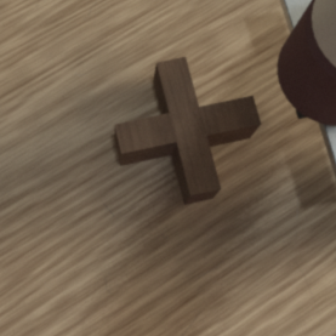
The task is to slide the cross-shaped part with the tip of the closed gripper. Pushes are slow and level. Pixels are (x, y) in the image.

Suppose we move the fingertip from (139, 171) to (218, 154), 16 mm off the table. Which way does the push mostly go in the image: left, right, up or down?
right

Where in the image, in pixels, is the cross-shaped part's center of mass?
(184, 131)

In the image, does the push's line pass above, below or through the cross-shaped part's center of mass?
Below it

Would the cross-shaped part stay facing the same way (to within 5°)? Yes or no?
No
